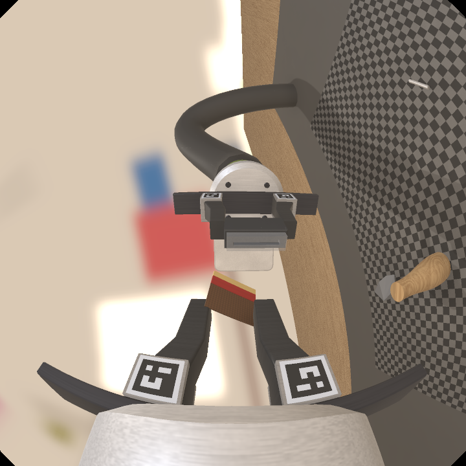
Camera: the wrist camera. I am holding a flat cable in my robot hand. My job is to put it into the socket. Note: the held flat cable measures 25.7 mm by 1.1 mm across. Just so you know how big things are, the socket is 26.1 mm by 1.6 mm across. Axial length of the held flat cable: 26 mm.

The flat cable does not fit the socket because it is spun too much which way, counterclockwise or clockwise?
clockwise
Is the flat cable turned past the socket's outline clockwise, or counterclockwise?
clockwise
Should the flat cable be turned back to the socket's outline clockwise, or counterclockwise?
counterclockwise
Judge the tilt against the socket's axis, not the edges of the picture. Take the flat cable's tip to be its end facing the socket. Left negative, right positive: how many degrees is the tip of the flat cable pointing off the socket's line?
5°
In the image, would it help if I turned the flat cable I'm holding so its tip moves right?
No
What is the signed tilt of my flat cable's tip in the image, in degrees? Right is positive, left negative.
5°
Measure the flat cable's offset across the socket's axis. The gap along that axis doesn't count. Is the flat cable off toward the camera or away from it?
away
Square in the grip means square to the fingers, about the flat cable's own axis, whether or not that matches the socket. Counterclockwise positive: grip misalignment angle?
-28°
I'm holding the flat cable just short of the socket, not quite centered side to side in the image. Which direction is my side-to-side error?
Leftward.
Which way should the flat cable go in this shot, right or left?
It should go right.
